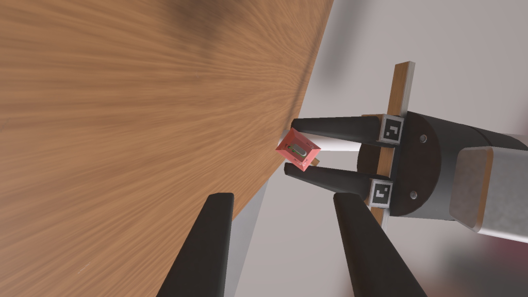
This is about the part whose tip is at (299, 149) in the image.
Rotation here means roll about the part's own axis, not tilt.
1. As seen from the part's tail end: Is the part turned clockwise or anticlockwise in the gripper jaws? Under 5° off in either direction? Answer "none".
anticlockwise
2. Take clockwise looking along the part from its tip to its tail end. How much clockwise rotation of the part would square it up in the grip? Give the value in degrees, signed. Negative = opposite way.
-28
